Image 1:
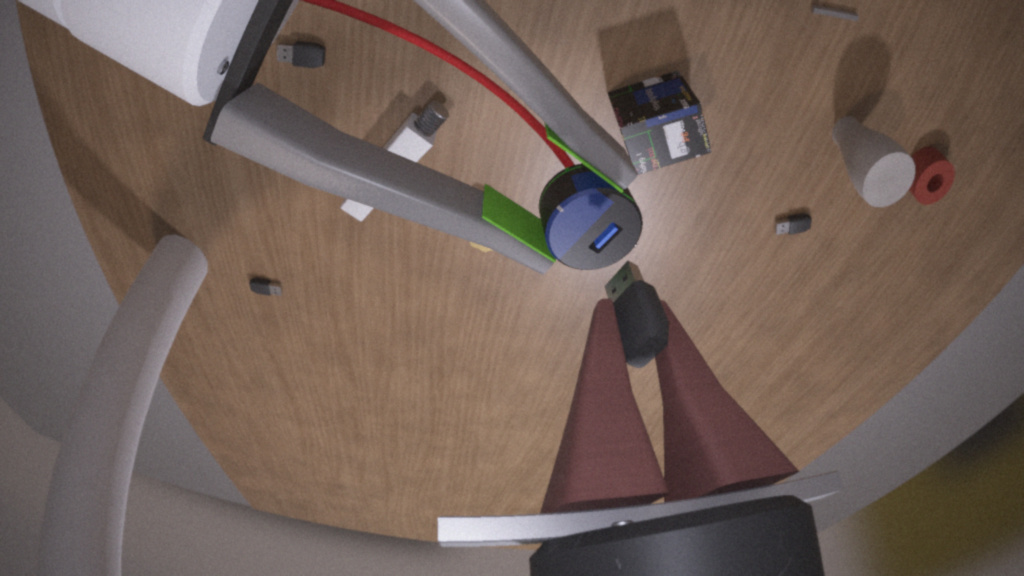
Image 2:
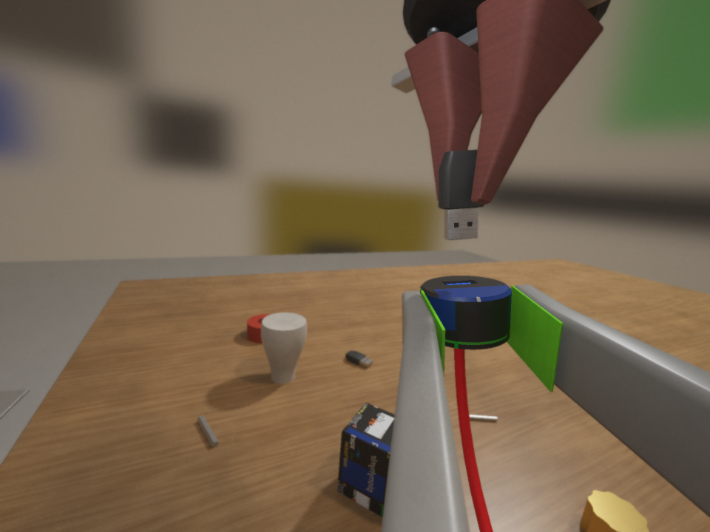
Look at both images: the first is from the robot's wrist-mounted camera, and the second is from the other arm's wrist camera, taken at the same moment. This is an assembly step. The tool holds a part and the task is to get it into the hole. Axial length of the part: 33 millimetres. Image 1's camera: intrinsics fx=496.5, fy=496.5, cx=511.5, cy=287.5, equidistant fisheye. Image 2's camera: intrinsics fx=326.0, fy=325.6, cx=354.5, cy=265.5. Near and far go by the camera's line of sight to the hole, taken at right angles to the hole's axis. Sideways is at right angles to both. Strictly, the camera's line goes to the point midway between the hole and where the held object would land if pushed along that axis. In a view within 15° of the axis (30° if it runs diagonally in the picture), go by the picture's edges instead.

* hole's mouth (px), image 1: [605, 238]
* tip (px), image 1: [620, 275]
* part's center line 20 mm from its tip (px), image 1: [636, 319]
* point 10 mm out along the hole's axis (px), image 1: [612, 256]
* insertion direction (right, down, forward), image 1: [-0.09, -0.66, 0.75]
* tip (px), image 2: [460, 238]
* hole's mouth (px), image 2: [459, 282]
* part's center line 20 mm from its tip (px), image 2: [461, 186]
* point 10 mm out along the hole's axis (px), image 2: [459, 257]
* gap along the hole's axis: 17.4 mm
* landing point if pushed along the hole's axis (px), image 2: [460, 281]
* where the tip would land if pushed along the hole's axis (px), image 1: [607, 242]

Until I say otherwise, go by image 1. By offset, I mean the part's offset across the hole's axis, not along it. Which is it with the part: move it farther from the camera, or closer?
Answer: Move it closer to the camera, 2.2 mm.

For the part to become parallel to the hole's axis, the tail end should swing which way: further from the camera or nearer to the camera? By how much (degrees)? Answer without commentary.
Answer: 2° further

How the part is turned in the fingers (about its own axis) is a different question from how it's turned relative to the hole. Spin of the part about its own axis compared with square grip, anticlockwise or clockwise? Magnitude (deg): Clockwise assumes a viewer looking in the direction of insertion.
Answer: 25° clockwise

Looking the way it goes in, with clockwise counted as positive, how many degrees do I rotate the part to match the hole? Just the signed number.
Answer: +5

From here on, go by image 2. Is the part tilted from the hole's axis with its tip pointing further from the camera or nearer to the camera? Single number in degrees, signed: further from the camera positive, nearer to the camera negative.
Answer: 2

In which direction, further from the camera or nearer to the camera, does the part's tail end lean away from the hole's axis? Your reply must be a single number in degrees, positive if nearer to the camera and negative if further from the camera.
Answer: 2
